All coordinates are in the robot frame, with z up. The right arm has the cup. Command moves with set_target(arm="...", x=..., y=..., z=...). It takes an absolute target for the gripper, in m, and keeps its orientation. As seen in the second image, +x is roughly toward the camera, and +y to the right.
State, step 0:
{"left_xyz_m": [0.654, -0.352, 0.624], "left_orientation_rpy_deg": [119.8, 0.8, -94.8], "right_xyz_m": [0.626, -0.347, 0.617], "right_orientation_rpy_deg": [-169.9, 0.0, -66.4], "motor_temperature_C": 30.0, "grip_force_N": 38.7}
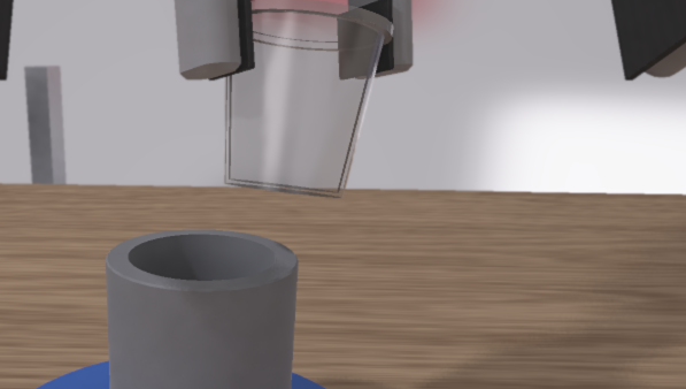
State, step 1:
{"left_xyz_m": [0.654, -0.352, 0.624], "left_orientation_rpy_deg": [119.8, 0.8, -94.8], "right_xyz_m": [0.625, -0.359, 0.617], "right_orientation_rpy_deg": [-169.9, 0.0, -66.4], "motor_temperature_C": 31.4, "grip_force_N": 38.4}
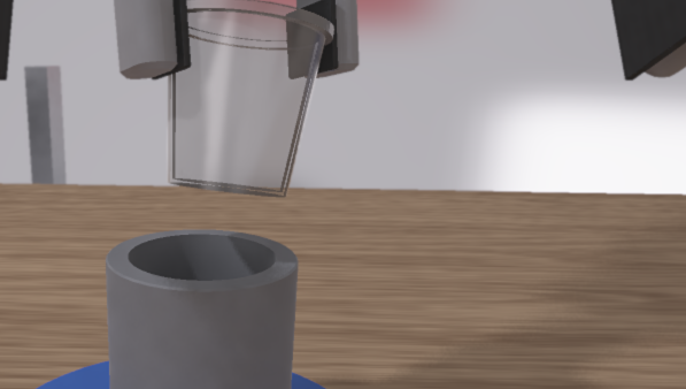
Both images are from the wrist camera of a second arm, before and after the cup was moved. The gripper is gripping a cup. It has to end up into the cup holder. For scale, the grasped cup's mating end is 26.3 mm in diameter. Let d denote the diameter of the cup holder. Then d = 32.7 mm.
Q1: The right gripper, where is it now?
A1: [0.625, -0.359, 0.617]
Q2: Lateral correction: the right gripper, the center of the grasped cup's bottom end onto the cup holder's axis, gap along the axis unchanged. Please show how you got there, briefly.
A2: Now at [0.625, -0.359, 0.617]
Move by [0.003, -0.005, 0.000]
x: 0.625 + 0.003 = 0.628
y: -0.359 - 0.005 = -0.364
z: 0.617 + 0.000 = 0.617
Answer: set_target(arm="right", x=0.628, y=-0.364, z=0.617)
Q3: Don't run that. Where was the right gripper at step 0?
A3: [0.626, -0.347, 0.617]
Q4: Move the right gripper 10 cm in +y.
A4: set_target(arm="right", x=0.625, y=-0.259, z=0.617)
